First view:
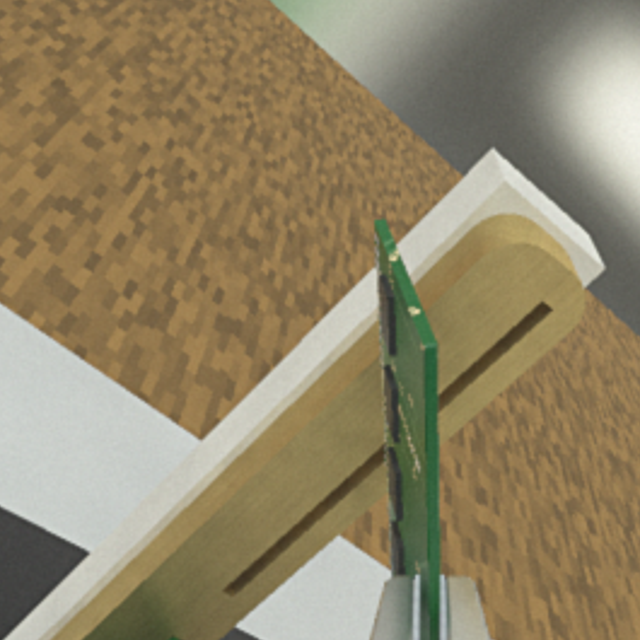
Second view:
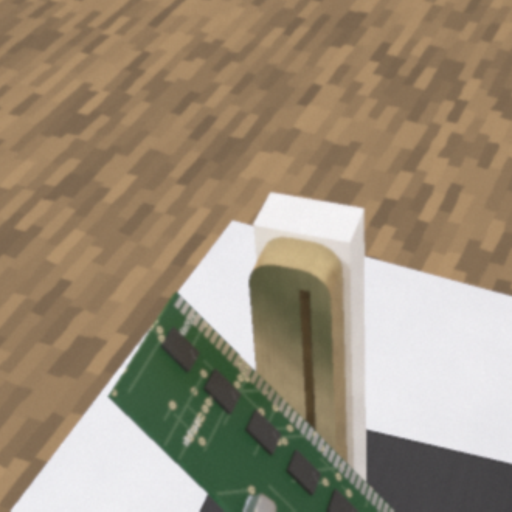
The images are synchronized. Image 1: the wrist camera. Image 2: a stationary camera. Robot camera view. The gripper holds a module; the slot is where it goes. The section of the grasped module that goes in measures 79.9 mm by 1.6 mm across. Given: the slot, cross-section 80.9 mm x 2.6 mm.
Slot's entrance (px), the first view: [373, 462]
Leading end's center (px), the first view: [389, 451]
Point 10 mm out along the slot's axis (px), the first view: [377, 502]
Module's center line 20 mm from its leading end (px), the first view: [413, 533]
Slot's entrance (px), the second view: [310, 408]
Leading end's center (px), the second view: [288, 406]
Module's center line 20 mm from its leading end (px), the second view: [261, 467]
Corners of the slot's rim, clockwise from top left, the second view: [299, 292], [310, 294], [319, 508], [310, 506]
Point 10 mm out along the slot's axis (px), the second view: [297, 440]
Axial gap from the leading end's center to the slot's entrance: 6 mm
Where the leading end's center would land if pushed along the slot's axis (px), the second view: [296, 386]
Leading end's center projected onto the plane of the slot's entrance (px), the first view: [387, 426]

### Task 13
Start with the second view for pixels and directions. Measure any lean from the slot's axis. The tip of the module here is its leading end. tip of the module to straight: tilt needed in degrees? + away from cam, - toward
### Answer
-7°

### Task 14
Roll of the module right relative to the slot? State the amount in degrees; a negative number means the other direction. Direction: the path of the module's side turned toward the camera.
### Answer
-44

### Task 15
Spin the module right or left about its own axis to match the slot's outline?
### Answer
Right

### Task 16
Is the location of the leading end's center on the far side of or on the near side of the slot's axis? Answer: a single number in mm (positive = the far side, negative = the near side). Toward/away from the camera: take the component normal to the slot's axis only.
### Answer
-6
